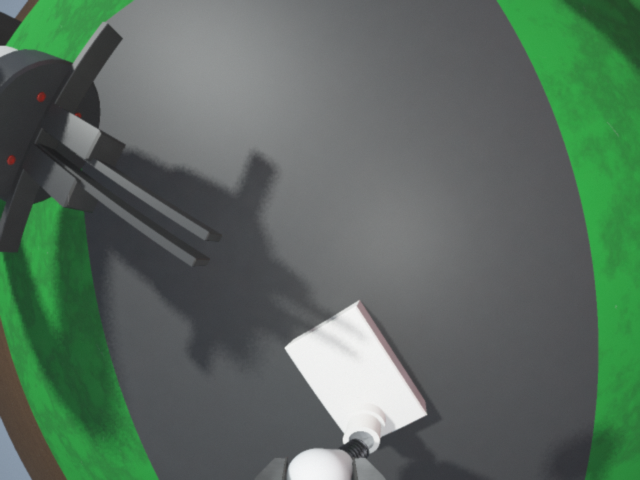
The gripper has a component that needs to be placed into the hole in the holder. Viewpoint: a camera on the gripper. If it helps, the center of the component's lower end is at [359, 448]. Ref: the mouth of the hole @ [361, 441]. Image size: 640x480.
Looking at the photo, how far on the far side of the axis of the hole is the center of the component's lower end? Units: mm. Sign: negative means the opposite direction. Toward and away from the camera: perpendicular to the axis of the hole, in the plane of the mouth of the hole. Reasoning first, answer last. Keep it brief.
Leading end at [359, 448], hole at [361, 441]
Gap along the axis ≈ 11.8 mm
Pushed straight in, it lands at [362, 434]
Its miss has a component of 6.3 px closer to the camera
Scale that way ≈ 1.61 px/mm
Offset = 6.3 / 1.61 = 3.9 mm
Final answer: -3.9

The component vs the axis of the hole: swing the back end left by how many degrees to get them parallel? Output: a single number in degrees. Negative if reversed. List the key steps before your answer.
Leading end at [359, 448]
20 mm back along its center line: [329, 469]
If it were straight, that would be at [352, 476]
The difference has a component of 23.9 px left
At about 2.51 px/mm, that's 23.9 / 2.51 = 9.5 mm
Its back end leans asin(9.5 / 20) = 28° that way, so its leading end points right
Final answer: -28

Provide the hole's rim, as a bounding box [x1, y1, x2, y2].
[348, 430, 374, 450]

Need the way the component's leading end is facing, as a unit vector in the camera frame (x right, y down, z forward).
[0.67, 0.02, 0.74]

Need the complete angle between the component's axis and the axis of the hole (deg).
29
